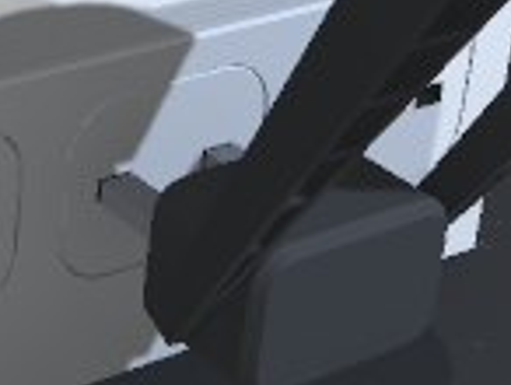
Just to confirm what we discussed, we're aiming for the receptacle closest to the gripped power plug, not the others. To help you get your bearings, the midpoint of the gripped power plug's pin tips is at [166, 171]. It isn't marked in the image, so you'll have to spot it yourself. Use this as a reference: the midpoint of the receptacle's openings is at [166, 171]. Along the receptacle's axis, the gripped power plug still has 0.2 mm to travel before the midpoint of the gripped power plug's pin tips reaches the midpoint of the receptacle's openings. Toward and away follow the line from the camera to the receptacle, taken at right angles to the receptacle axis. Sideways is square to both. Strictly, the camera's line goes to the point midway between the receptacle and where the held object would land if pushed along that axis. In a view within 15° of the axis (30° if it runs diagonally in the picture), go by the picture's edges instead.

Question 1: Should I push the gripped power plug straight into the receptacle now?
Yes. It's lined up and straight, so slide it straight in.
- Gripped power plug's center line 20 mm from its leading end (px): [252, 232]
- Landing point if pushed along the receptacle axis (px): [166, 170]
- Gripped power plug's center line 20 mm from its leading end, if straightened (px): [252, 232]
